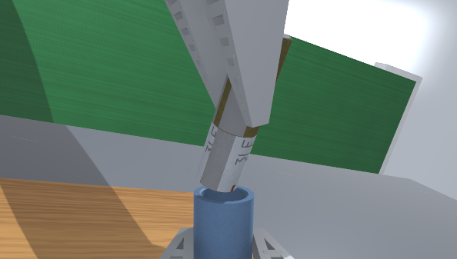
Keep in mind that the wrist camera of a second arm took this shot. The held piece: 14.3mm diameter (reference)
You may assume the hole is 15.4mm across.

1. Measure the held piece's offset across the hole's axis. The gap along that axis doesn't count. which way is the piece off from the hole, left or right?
left

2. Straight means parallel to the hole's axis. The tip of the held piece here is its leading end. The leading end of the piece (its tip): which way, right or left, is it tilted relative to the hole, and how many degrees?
Left, 16°

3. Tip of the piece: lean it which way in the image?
Right

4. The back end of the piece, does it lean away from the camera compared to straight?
No
